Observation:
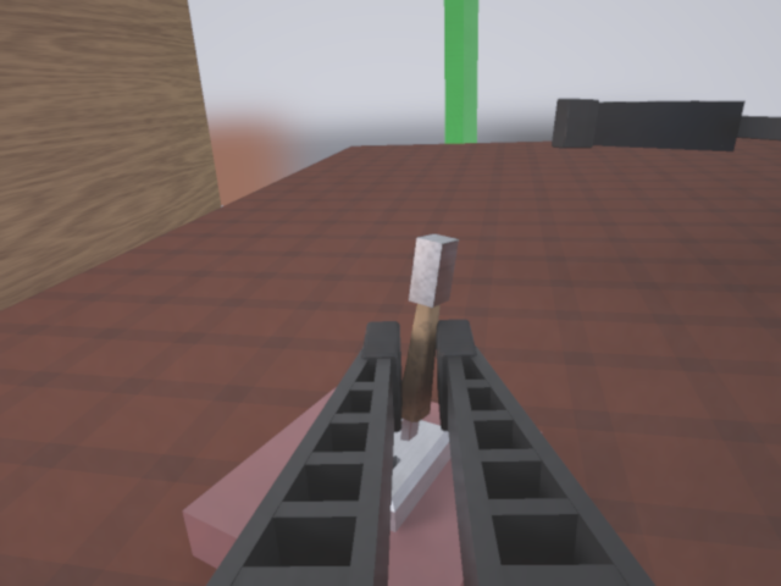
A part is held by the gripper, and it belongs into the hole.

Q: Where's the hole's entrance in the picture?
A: [392, 463]

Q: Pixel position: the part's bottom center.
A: [409, 436]

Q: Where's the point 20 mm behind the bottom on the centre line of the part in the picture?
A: [421, 357]

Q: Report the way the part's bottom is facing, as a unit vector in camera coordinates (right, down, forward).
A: [-0.11, 0.95, 0.30]

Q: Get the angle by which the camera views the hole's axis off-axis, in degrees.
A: 51°

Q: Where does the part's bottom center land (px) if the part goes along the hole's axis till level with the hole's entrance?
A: [410, 463]

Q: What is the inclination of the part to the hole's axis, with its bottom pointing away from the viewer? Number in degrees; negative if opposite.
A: -4

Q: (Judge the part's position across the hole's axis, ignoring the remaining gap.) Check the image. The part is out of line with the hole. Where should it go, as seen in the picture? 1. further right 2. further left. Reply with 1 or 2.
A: 2

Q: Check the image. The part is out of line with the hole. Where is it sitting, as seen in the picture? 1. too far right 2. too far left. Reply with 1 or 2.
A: 1
